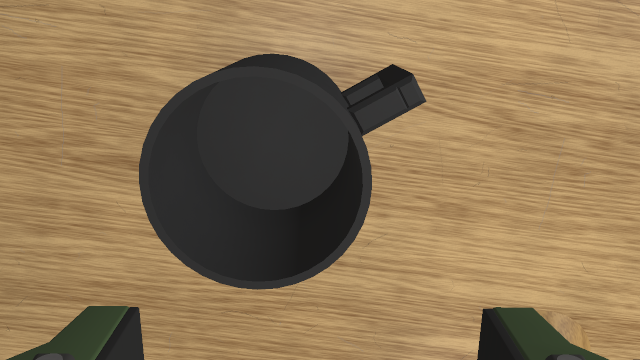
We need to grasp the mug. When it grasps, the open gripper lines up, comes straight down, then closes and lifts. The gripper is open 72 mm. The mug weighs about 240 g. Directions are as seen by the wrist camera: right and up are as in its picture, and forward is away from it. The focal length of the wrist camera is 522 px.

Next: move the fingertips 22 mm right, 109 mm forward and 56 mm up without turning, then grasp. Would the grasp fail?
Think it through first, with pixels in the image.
Open fingertips: (281, 126) and (451, 127)
Their height above the table: 55 mm
Way in: clear.
The fingers overlap it by 32 mm from their tips.
Width at the pads: 10 mm
Once gripped, the pads press on it head-on.
Weight: about 240 g
Center of mass: (278, 147), 37 mm horizontally from the middle of where it's gripped
The pads can hold that.
Answer: No.
